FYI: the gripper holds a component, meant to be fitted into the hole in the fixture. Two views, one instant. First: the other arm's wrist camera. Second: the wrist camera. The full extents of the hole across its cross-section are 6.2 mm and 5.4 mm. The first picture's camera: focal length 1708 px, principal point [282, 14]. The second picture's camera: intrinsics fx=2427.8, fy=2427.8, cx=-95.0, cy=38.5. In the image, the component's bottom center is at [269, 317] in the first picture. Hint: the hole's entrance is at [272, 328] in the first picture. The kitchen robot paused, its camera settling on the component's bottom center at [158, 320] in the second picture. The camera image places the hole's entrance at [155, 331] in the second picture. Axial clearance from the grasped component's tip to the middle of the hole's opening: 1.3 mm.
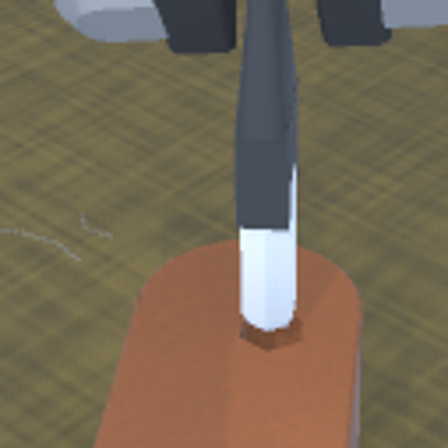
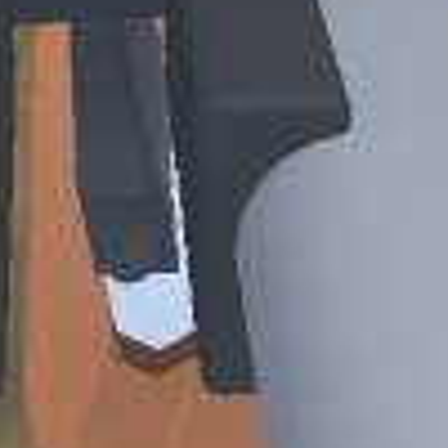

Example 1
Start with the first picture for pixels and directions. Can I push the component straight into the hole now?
Yes. It's lined up and straight, so guide it straight in.
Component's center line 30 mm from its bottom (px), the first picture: [266, 29]
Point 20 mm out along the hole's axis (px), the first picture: [270, 144]
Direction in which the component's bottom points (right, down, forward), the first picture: [0.01, 0.88, 0.48]
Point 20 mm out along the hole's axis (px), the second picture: [119, 147]
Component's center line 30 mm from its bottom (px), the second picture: [102, 22]
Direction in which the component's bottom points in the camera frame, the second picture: [0.17, 0.59, 0.79]
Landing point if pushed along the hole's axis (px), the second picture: [160, 331]
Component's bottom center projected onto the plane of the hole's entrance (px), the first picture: [269, 328]
